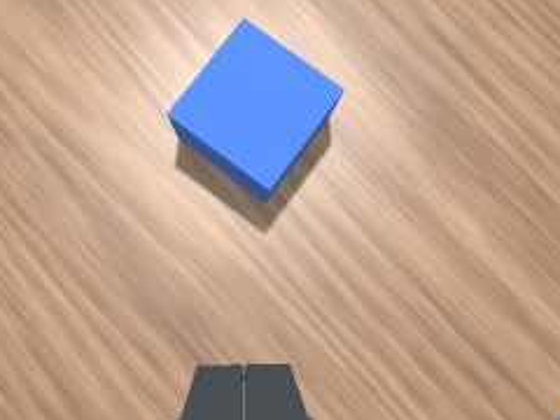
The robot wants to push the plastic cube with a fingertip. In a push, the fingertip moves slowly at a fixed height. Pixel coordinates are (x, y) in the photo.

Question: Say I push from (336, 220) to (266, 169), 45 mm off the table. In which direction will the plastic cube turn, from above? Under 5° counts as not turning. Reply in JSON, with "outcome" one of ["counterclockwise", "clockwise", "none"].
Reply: {"outcome": "clockwise"}
